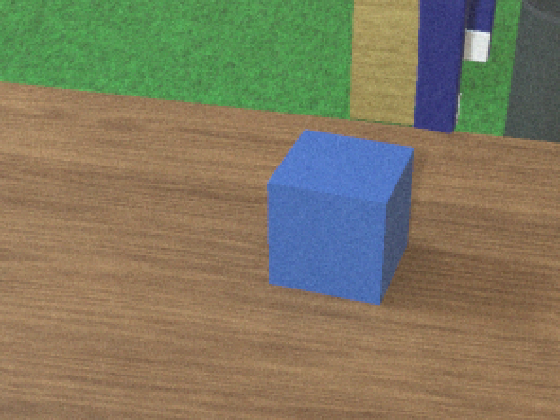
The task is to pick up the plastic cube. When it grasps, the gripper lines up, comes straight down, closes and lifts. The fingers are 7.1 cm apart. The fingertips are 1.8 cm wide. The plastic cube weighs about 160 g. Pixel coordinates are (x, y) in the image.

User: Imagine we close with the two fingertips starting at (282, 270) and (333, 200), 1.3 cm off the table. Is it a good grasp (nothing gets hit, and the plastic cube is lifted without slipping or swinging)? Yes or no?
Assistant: Yes
